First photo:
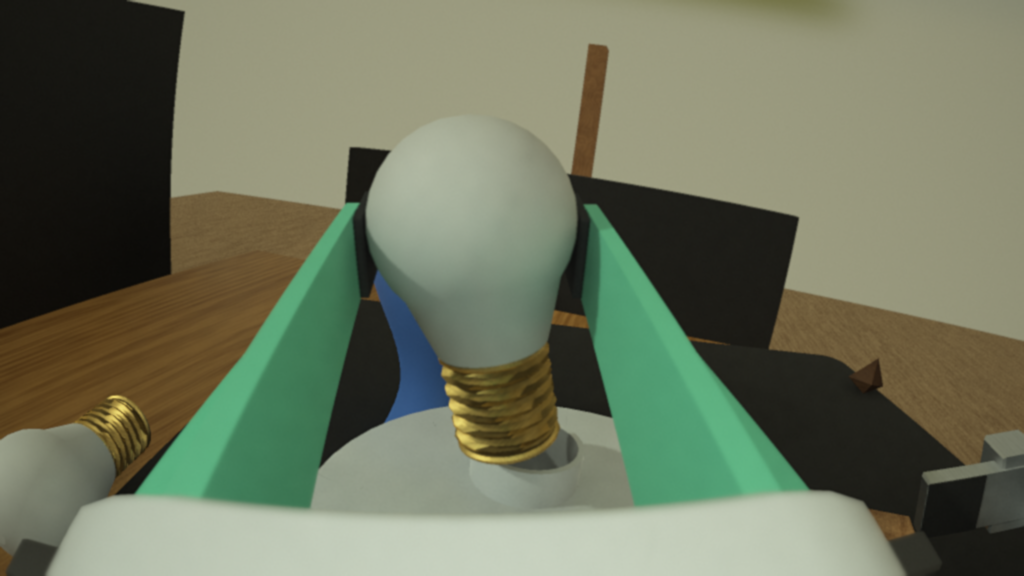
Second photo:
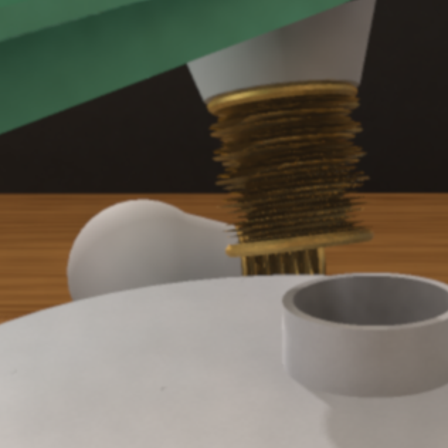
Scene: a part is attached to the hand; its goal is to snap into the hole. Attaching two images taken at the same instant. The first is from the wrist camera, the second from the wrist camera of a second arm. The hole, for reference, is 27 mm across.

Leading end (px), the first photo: [508, 436]
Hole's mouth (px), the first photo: [529, 442]
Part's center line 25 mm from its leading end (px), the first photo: [492, 345]
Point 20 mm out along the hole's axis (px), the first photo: [540, 376]
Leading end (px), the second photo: [300, 249]
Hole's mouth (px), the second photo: [373, 298]
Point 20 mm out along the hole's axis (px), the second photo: [374, 180]
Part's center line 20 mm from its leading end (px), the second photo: [286, 129]
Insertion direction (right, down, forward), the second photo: [0.00, 0.96, 0.29]
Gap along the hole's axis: 0.008 m
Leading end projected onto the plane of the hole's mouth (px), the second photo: [301, 292]
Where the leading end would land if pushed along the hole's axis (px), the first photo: [504, 461]
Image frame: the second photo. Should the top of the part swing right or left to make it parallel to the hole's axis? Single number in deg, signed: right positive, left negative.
6.5
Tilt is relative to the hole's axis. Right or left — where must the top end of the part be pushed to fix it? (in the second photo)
It must be pushed to the right.
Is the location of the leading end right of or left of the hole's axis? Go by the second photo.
Left
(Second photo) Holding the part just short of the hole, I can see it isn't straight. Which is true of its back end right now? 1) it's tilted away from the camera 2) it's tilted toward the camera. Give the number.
1
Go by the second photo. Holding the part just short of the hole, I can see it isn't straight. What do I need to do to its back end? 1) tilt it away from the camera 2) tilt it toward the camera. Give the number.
2
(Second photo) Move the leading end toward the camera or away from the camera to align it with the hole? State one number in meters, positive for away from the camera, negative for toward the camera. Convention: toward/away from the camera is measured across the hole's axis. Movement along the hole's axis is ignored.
-0.004
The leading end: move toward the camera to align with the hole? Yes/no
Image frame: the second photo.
Yes
